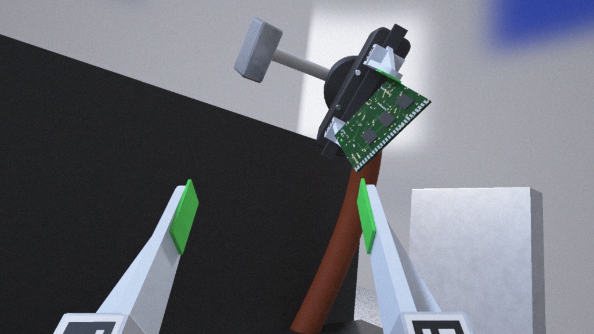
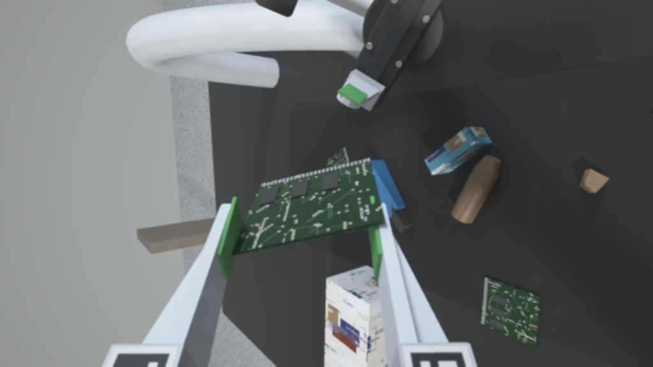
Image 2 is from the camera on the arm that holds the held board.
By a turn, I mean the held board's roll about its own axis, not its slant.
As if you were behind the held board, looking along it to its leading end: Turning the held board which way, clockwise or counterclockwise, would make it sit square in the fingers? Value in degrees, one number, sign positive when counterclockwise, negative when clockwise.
-15
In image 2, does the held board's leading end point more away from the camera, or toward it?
Away
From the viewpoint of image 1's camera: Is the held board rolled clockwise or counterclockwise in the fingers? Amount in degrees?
15° clockwise
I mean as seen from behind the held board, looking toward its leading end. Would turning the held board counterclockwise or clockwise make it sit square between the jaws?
Clockwise
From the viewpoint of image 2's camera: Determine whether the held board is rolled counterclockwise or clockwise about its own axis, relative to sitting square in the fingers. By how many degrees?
15° counterclockwise
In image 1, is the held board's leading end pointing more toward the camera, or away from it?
Toward
